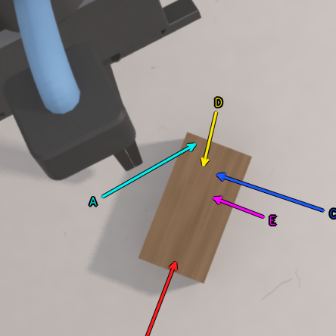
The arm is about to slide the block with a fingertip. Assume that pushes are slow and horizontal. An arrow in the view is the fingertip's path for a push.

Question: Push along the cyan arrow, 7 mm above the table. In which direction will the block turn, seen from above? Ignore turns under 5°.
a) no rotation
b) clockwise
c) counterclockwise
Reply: b

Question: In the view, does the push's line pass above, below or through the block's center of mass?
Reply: Above it

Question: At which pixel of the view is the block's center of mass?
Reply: [195, 208]

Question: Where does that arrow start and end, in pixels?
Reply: From [103, 196] to [194, 144]
